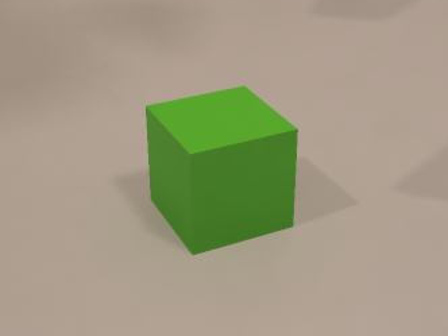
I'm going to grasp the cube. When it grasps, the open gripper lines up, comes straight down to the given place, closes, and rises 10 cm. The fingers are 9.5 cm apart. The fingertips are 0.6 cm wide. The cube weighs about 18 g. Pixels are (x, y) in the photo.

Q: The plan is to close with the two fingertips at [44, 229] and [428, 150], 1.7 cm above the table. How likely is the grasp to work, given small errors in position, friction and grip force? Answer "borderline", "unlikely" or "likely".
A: borderline
